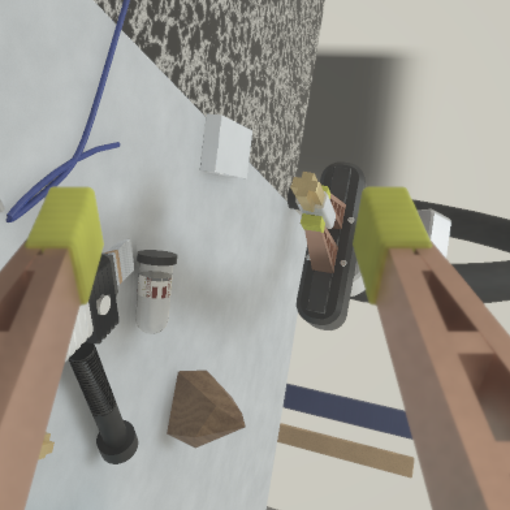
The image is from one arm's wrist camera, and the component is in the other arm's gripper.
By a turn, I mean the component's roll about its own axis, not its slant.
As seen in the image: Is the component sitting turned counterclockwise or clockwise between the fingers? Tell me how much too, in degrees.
clockwise, 6°
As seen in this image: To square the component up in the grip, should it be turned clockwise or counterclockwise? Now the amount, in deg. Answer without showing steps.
counterclockwise, 6°
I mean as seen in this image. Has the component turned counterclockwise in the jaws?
no
